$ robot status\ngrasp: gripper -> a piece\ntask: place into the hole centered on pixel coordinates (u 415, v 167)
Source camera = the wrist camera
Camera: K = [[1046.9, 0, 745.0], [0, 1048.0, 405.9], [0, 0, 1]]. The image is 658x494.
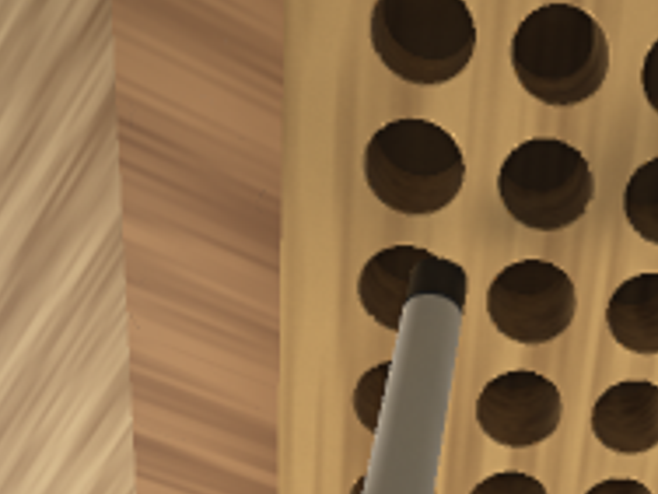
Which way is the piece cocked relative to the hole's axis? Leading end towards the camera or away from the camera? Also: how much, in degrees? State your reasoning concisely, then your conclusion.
If it were straight, the piece would be seen about 19° from end-on
It's seen about 41° from end-on
Its rear end leans 41 - 19 = 22° away from the camera, so its leading end points towards the camera
=> Towards, 22 degrees
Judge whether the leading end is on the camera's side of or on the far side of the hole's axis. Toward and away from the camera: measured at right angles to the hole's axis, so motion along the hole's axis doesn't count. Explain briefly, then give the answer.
Leading end at (440, 275), hole at (415, 167)
Gap along the axis ≈ 12.1 mm
Pushed straight in, it lands at (442, 253)
Its miss has a component of 80.6 px away from the camera
Scale that way ≈ 5.42 px/mm
Offset = 80.6 / 5.42 = 14.9 mm
=> Far side
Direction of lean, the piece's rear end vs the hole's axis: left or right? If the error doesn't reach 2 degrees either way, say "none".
Left
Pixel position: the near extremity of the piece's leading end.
(442, 258)
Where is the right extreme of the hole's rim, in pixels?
(464, 176)
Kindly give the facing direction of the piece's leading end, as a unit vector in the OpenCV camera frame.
[-0.08, -0.73, 0.68]
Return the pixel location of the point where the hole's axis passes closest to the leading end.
(412, 184)
